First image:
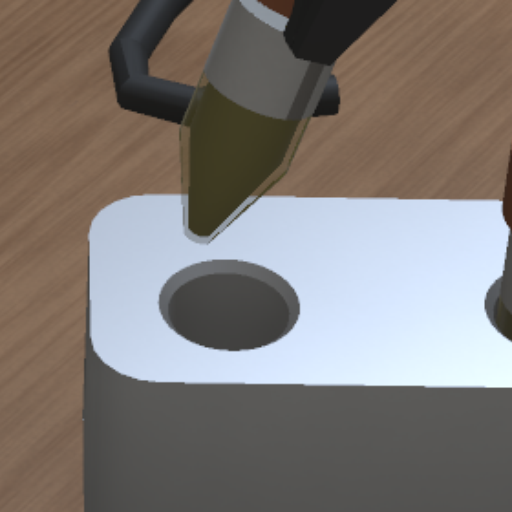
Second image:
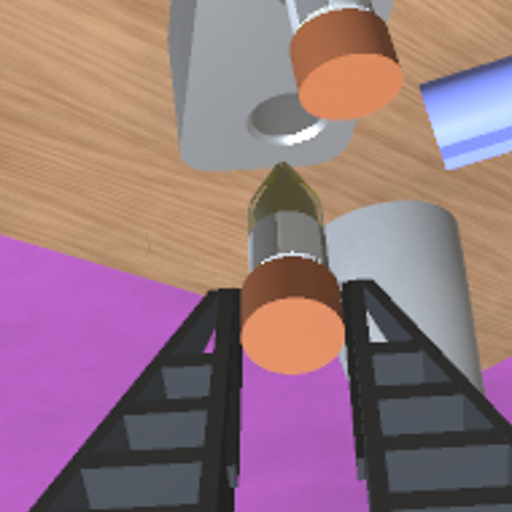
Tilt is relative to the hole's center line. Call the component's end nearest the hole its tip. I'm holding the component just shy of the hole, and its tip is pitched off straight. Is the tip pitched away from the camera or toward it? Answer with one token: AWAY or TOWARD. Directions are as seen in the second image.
AWAY
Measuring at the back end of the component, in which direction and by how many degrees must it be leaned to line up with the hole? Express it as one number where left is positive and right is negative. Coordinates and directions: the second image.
-4.4°
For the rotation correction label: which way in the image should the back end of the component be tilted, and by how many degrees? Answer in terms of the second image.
Right, 4.4°
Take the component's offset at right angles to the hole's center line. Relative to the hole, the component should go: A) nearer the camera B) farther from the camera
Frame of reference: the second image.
A
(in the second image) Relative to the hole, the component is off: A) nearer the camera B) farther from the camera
B
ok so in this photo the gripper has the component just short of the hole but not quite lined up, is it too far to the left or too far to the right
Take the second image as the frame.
too far to the left
